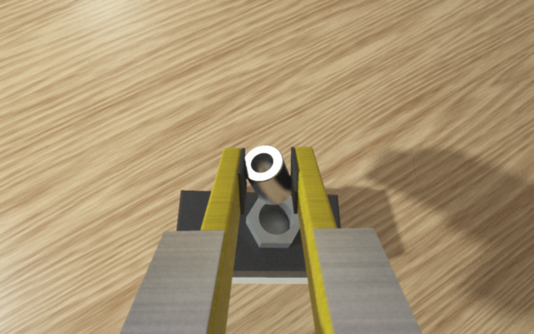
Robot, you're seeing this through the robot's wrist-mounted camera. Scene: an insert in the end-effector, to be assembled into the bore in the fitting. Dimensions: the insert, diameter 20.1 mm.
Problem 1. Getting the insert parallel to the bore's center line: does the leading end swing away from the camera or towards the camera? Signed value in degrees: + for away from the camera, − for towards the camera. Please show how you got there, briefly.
Leading end at [274, 187]
20 mm back along its center line: [265, 168]
If it were straight, that would be at [279, 172]
The difference has a component of 0.1 px away from the camera
At about 1.9 px/mm, that's 0.1 / 1.9 = 0.1 mm
Its tail end leans asin(0.1 / 20) = 0° that way
Answer: 0
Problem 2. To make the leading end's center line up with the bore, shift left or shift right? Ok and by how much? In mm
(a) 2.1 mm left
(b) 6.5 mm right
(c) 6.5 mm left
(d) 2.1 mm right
b
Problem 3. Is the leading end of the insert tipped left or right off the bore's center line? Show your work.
Leading end at [274, 187]
20 mm back along its center line: [265, 168]
If it were straight, that would be at [279, 172]
The difference has a component of 14.6 px left
At about 2.08 px/mm, that's 14.6 / 2.08 = 7.0 mm
Its tail end leans asin(7.0 / 20) = 20° that way, so its leading end points right
Answer: right
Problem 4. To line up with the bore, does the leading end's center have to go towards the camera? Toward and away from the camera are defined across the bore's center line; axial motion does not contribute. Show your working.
Leading end at [274, 187], bore at [276, 217]
Gap along the axis ≈ 24.8 mm
Pushed straight in, it lands at [270, 202]
Its miss has a component of 12.2 px away from the camera
Scale that way ≈ 1.61 px/mm
Offset = 12.2 / 1.61 = 7.6 mm
Answer: yes
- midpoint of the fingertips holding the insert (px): [268, 167]
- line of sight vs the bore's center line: 17 degrees
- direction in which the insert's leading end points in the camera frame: [0.24, 0.51, 0.83]
